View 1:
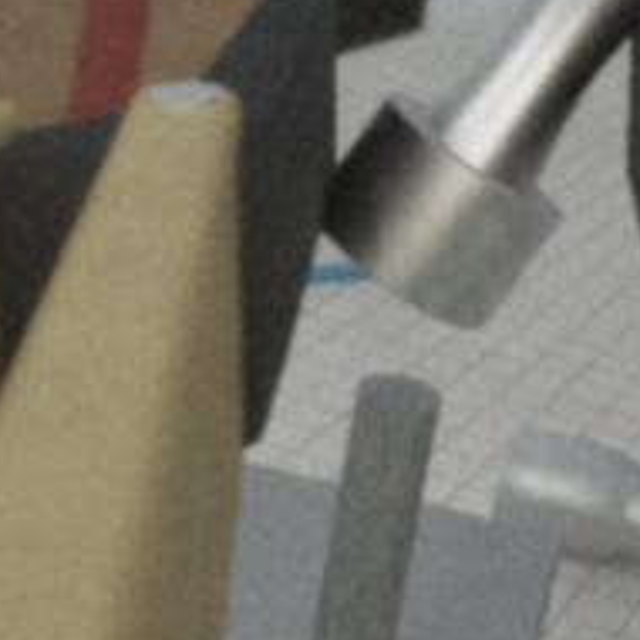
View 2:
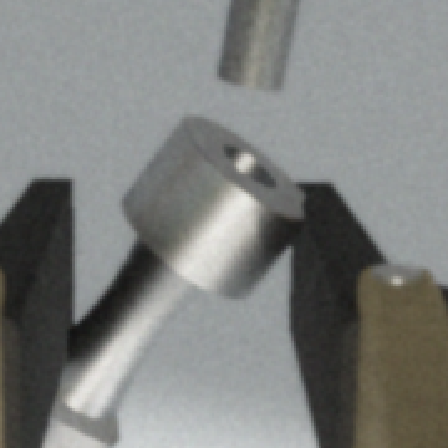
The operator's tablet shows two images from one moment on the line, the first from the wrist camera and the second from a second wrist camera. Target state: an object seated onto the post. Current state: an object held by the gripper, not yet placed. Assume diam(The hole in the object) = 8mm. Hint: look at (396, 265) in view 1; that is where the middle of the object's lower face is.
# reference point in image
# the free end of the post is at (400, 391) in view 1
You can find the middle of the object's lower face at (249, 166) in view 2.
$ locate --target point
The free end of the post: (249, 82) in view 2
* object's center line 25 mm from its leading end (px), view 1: (558, 43)
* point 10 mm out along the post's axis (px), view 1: (419, 288)
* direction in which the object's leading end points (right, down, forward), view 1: [-0.59, 0.81, 0.04]
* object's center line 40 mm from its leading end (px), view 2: (60, 407)
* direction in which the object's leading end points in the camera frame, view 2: [0.61, -0.75, -0.27]
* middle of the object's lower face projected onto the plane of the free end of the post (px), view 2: (267, 80)
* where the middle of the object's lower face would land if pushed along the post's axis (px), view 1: (376, 371)
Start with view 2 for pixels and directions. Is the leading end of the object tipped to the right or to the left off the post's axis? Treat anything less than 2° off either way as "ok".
right
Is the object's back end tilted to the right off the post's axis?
no
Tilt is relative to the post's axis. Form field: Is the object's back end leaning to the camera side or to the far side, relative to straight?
The back end leans 3° to the far side.
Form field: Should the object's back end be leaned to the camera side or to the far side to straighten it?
The back end should be leaned 3° to the camera side.
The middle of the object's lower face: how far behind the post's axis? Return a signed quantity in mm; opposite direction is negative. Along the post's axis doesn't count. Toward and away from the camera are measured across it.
4
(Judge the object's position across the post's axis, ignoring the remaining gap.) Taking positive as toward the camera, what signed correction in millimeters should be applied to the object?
+4 mm
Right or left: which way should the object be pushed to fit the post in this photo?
It should be pushed to the left.
